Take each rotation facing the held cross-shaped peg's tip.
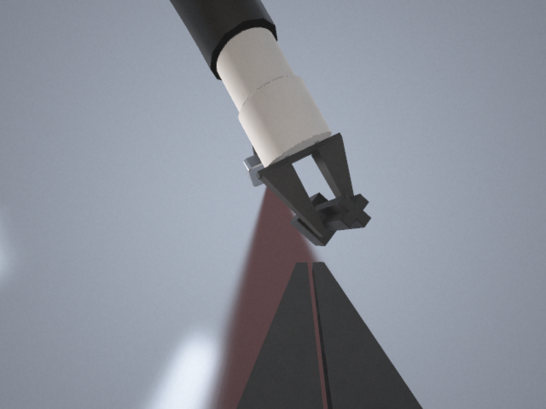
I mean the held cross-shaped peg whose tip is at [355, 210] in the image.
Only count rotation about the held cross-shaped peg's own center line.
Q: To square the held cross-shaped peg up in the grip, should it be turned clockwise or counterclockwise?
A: Clockwise
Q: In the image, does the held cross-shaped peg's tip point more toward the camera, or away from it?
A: Toward
